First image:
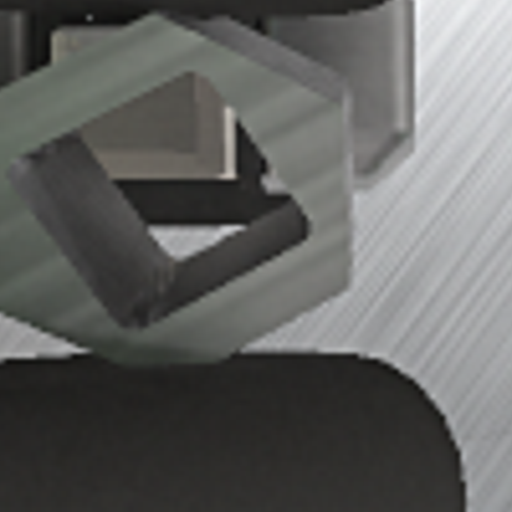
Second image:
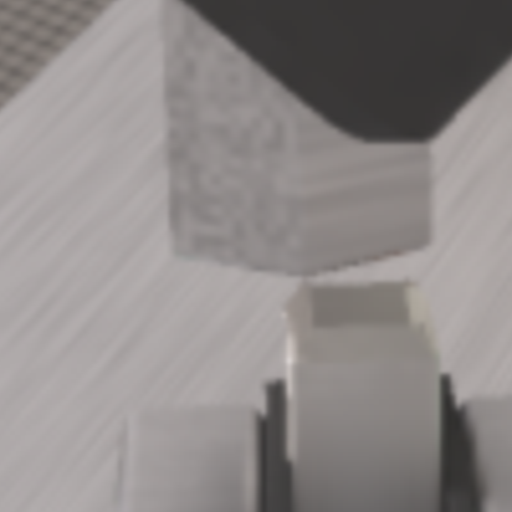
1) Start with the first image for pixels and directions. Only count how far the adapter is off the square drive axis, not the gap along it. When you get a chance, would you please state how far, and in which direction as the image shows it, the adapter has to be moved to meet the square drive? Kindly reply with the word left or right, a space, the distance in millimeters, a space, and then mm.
left 2.5 mm
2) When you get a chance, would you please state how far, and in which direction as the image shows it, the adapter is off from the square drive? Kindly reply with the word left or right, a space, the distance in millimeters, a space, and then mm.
right 2.5 mm
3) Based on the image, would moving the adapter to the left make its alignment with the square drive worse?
No
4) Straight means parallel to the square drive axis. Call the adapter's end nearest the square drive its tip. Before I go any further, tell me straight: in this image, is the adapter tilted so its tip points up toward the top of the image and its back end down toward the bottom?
Yes
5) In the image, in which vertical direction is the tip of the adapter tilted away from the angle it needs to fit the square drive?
Up
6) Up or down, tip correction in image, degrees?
Down 5°
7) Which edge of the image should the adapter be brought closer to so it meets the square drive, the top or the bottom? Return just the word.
top
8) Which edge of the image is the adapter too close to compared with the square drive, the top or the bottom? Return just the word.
bottom
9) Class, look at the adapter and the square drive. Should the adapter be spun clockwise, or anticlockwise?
clockwise
